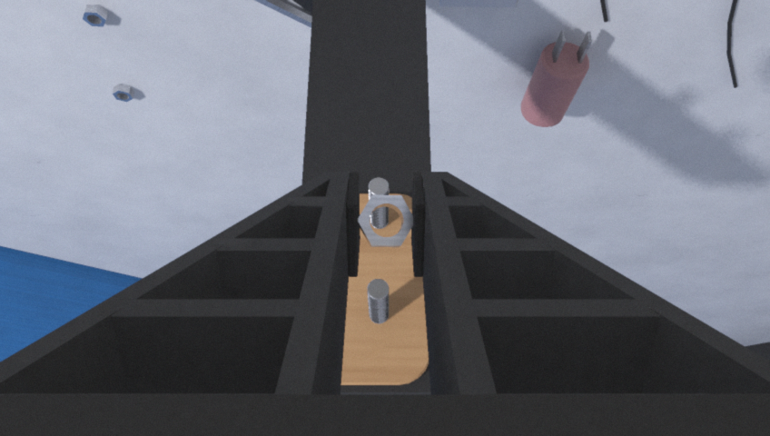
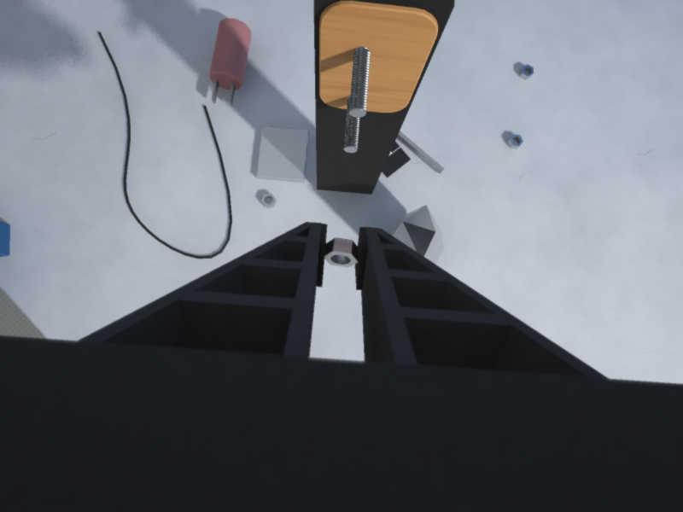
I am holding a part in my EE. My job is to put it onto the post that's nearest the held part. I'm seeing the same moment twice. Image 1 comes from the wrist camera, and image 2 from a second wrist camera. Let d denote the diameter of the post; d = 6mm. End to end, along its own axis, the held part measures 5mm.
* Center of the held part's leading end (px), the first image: [384, 222]
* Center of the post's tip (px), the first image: [378, 288]
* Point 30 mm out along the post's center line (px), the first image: [376, 244]
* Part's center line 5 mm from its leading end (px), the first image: [386, 220]
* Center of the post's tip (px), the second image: [357, 113]
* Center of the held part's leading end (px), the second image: [342, 245]
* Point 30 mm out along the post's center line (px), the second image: [351, 197]
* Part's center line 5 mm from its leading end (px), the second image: [340, 259]
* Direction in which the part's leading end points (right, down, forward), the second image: [0.11, -0.88, 0.47]
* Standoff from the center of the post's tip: 46.9 mm
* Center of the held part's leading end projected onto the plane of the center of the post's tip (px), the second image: [352, 109]
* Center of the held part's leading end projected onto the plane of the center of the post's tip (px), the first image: [385, 297]
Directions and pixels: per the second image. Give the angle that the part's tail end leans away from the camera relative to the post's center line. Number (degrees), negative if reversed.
-19
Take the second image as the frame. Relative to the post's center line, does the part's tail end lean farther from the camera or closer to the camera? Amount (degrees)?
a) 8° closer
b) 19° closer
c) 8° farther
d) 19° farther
b
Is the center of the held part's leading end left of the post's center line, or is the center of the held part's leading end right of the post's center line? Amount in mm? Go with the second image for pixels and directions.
1.7 mm left
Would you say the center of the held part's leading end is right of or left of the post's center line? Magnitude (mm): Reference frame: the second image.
1.7 mm left
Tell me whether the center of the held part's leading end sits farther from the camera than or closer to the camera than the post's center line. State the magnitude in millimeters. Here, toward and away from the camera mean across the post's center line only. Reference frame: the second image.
2.5 mm closer
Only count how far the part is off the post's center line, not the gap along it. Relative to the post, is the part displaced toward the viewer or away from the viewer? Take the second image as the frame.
Toward the viewer
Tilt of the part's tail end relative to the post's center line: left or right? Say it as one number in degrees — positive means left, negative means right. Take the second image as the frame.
3
